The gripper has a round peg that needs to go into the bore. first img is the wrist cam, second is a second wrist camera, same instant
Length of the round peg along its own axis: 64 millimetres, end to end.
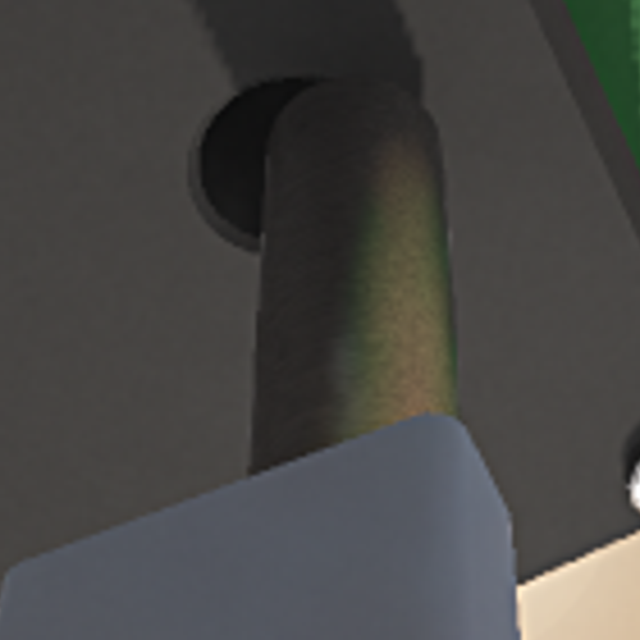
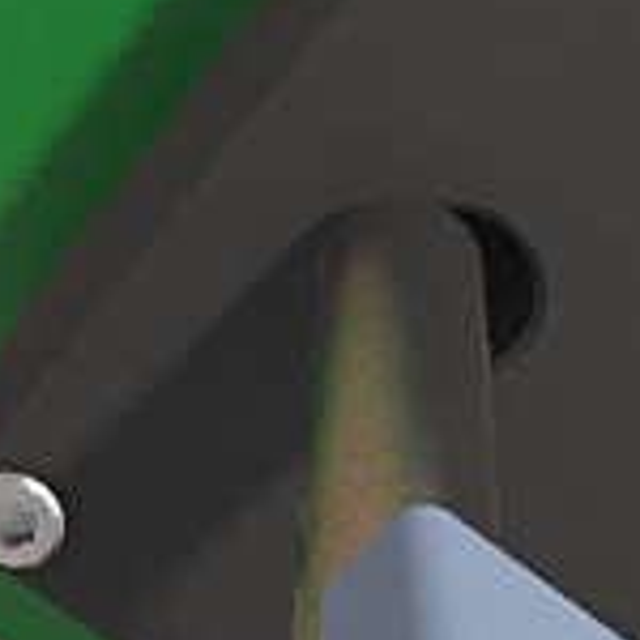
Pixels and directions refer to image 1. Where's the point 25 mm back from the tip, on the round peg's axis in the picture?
(356, 413)
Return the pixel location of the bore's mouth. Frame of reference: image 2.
(451, 296)
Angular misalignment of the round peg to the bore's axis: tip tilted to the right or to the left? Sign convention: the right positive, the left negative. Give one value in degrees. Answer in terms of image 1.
7
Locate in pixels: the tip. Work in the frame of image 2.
(400, 266)
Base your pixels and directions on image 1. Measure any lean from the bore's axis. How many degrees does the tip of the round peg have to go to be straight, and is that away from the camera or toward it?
2°, toward the camera
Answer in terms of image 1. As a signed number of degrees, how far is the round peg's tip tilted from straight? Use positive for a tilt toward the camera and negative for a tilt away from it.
-2°
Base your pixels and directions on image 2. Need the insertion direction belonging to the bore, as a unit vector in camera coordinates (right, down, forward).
[0.04, -0.56, 0.83]
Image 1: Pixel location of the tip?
(354, 151)
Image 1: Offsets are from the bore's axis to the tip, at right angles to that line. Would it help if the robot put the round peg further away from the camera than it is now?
Yes
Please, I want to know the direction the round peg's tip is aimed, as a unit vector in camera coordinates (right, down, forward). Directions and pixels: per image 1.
[-0.01, -0.66, 0.75]
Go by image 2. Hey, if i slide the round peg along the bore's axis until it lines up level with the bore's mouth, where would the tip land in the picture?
(402, 256)
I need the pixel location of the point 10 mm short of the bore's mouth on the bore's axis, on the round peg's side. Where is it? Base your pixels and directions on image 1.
(311, 262)
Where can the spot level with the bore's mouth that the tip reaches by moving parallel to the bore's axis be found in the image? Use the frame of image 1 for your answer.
(350, 136)
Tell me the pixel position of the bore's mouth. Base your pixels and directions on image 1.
(289, 167)
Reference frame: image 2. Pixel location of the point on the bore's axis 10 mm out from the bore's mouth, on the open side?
(447, 363)
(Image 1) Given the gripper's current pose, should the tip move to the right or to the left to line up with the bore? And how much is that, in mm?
left, 3.7 mm
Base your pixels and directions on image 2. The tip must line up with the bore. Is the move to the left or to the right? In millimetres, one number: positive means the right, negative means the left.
3.2
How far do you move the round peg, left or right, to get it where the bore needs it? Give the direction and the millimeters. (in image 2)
3.2 mm right
